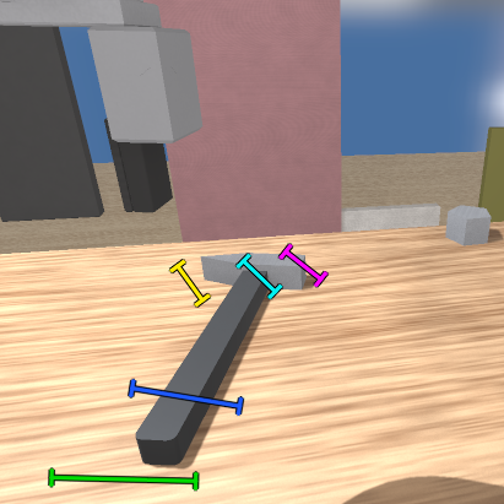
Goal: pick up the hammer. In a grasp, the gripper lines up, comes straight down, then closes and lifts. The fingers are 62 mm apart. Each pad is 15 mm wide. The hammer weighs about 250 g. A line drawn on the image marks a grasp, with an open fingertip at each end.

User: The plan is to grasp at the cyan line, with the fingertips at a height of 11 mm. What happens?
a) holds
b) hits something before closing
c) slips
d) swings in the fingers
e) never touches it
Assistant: a
